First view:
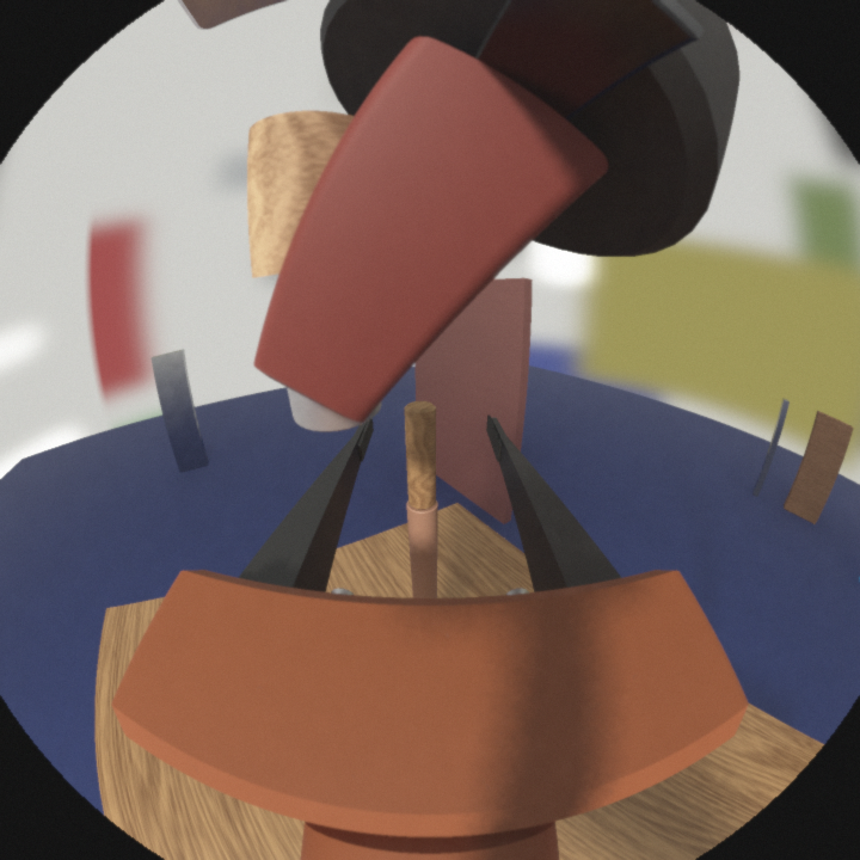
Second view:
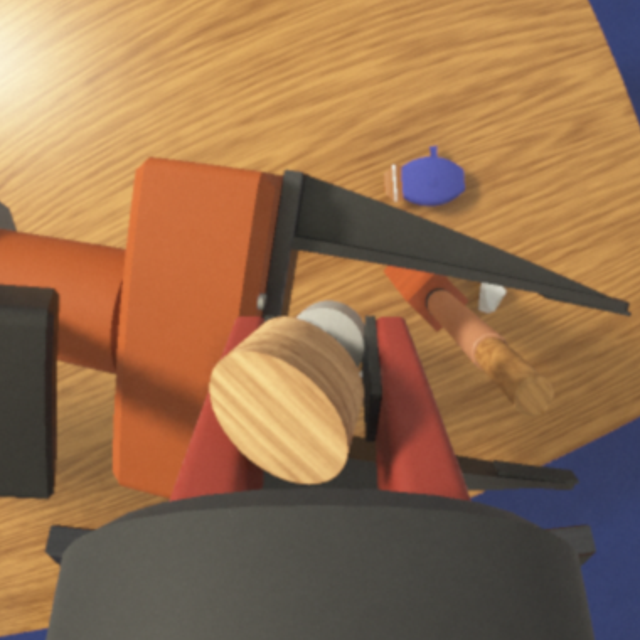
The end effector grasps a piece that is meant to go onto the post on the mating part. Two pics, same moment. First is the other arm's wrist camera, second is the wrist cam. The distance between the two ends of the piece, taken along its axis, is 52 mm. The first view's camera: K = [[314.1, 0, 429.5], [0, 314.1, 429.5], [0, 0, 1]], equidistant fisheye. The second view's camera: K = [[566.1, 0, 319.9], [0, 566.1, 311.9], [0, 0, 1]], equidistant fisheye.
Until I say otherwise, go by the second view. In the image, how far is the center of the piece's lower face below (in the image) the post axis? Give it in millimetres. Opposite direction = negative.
-24.5
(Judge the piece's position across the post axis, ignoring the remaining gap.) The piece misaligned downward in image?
No
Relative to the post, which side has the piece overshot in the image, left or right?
Left
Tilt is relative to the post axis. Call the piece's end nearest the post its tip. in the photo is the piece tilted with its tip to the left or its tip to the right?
right
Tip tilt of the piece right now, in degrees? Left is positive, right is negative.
-10°
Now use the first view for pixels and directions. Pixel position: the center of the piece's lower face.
(337, 408)
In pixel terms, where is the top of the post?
(420, 404)
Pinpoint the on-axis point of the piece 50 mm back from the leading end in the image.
(320, 141)
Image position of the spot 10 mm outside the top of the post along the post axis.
(419, 380)
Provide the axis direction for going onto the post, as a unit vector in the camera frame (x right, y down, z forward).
[0.01, 0.93, 0.38]
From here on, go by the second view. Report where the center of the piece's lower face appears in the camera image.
(330, 337)
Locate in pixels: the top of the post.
(535, 397)
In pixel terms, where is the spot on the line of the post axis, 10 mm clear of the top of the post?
(547, 410)
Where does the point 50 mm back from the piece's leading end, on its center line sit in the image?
(280, 415)
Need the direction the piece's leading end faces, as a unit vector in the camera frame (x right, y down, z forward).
[0.17, -0.20, 0.96]
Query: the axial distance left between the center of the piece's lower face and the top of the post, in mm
20.3 mm
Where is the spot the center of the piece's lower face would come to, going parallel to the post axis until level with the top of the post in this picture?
(328, 318)
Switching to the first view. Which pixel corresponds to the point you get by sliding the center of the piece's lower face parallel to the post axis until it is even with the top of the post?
(348, 495)
